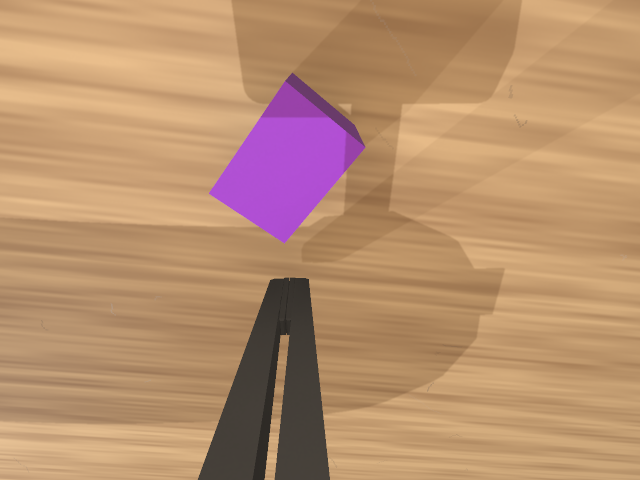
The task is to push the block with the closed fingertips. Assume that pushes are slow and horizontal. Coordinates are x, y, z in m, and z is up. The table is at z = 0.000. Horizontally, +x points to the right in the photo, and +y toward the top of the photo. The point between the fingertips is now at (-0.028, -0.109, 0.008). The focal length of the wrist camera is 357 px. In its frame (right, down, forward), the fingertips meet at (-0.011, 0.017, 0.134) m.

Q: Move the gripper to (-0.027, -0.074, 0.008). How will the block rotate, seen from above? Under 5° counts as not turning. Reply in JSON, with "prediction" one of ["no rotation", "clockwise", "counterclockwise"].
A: {"prediction": "no rotation"}
